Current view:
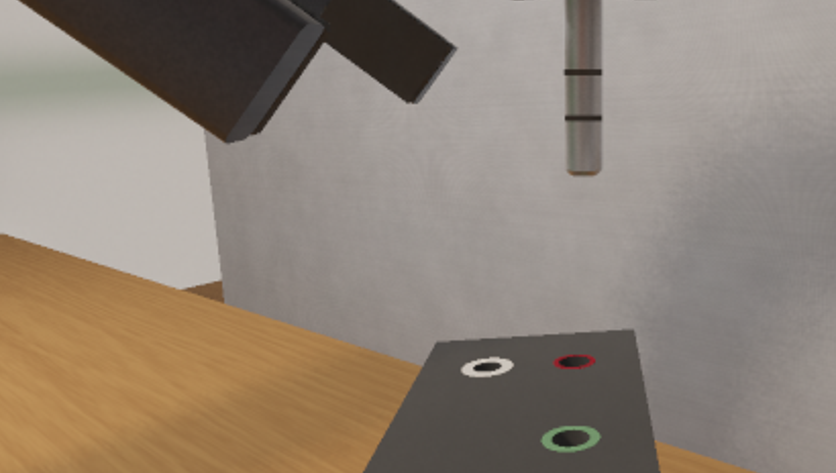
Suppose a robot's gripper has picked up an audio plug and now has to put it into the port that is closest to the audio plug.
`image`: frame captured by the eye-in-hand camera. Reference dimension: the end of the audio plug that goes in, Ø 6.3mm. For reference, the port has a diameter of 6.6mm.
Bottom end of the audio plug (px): (583, 175)
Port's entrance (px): (570, 438)
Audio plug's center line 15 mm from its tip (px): (583, 84)
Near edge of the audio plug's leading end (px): (584, 176)
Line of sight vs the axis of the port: 65.6 deg
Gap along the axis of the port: 43.4 mm
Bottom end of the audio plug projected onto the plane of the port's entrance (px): (602, 425)
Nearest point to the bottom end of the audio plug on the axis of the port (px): (550, 180)
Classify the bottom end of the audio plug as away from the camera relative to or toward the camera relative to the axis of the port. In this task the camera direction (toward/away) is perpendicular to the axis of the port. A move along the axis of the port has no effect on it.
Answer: Away
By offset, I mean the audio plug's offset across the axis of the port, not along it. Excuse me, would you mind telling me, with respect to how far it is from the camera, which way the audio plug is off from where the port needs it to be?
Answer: Too far from the camera
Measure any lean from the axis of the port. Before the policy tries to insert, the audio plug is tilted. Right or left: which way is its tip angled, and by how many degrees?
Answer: Left, 4.2 degrees
